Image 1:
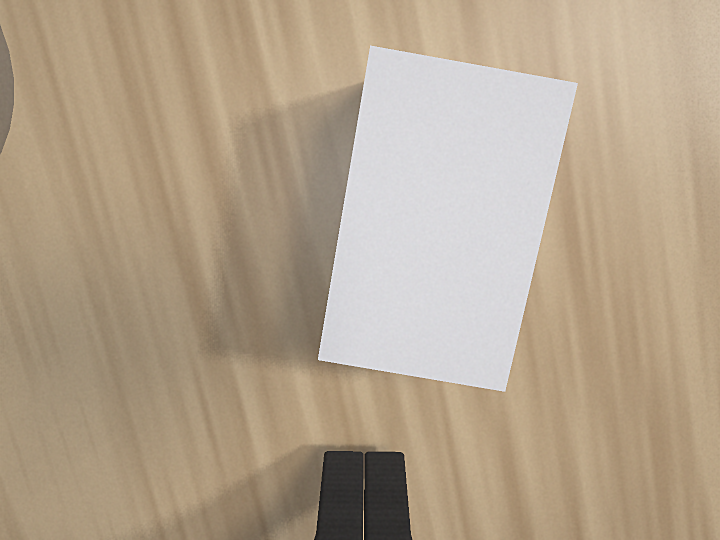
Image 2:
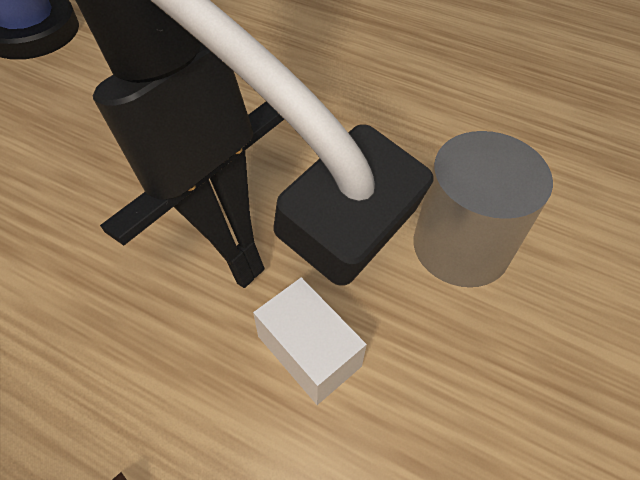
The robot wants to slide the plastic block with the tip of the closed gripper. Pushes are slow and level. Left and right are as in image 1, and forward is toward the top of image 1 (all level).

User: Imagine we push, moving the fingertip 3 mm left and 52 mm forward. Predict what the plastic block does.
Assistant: It slides, and turns clockwise by about 10° (seen from above).

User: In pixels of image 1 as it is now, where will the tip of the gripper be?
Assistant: (353, 263)

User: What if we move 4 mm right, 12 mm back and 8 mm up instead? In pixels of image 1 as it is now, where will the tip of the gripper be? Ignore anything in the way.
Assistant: (381, 525)
